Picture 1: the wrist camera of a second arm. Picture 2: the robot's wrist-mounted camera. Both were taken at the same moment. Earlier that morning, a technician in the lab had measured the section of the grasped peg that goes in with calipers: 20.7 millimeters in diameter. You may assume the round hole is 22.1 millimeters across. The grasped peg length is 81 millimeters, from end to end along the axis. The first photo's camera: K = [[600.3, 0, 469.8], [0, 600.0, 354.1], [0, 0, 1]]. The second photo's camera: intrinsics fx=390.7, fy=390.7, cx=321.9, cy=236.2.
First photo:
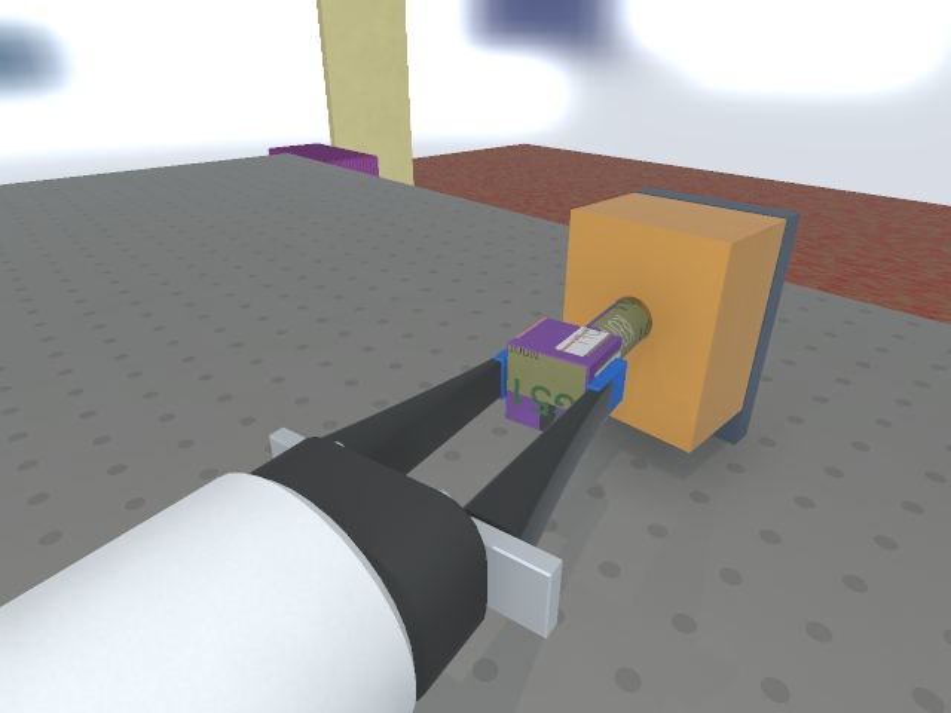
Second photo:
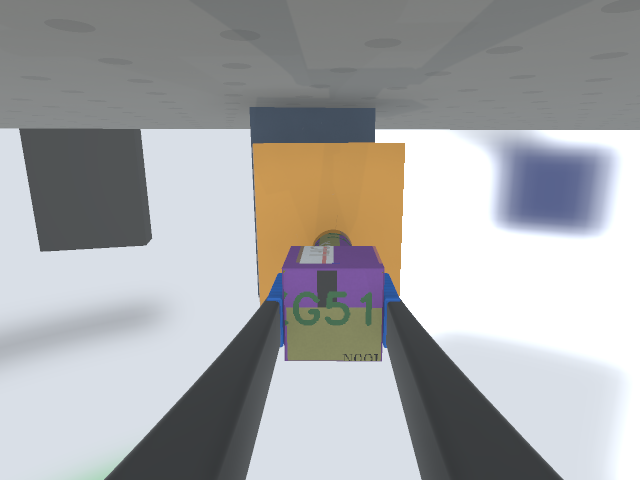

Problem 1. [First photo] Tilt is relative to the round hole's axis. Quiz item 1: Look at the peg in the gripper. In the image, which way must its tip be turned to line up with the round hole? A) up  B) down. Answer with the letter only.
B
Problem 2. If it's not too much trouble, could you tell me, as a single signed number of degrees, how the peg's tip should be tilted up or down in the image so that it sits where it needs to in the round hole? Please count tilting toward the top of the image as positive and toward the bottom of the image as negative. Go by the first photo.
-7°
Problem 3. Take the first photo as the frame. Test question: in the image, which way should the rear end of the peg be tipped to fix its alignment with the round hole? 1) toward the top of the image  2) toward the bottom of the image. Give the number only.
1
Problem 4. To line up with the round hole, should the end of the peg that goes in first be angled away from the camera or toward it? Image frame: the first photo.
toward
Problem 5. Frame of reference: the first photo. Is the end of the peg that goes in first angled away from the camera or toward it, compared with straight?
away
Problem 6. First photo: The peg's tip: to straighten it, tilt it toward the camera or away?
Toward, by 9°.
